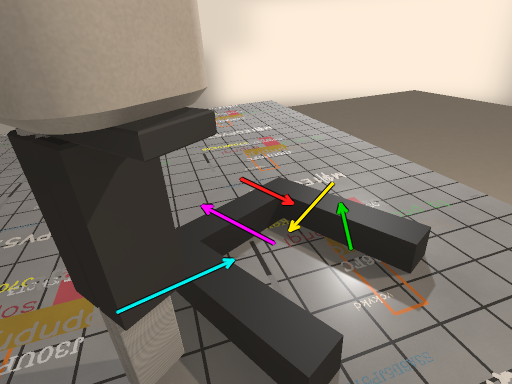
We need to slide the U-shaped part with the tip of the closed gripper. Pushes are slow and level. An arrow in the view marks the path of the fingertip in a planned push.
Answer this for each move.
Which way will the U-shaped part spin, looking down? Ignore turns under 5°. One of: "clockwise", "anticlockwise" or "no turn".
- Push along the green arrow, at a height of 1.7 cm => anticlockwise
